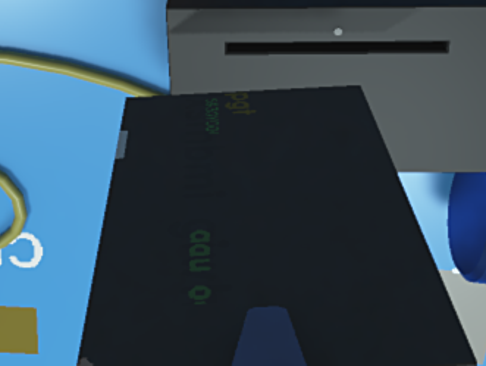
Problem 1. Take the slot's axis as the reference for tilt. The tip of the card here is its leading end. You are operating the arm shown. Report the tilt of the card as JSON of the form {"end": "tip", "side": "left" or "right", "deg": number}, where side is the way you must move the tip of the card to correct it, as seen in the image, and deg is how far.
{"end": "tip", "side": "right", "deg": 4}

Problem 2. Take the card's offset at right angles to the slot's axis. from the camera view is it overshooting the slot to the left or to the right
to the left

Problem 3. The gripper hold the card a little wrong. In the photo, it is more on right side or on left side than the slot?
Left side

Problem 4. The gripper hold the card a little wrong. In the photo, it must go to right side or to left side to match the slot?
Right side

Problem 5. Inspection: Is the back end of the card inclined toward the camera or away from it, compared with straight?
The back end is inclined 3° toward the camera.

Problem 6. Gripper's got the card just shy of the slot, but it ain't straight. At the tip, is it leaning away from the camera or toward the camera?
Away

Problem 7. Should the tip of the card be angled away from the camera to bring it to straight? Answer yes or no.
no
